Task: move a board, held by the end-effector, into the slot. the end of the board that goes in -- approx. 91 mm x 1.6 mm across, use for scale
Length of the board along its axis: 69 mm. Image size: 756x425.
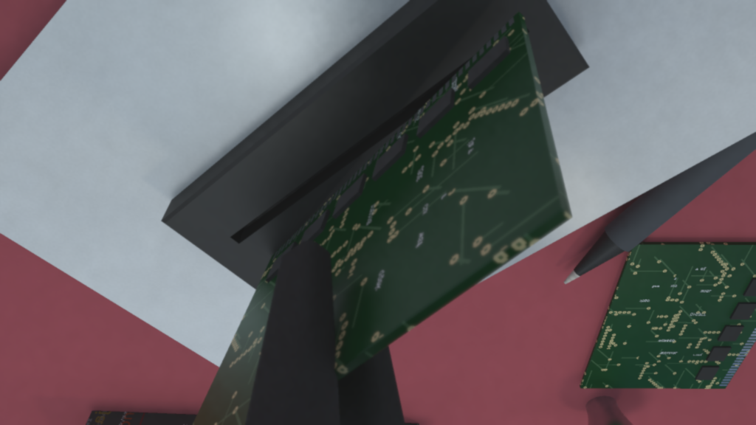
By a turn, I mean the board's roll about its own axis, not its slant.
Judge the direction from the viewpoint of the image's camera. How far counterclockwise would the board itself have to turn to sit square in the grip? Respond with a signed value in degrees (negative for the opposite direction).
-11

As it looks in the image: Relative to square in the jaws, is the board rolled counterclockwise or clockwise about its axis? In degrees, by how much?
Counterclockwise, 11 degrees
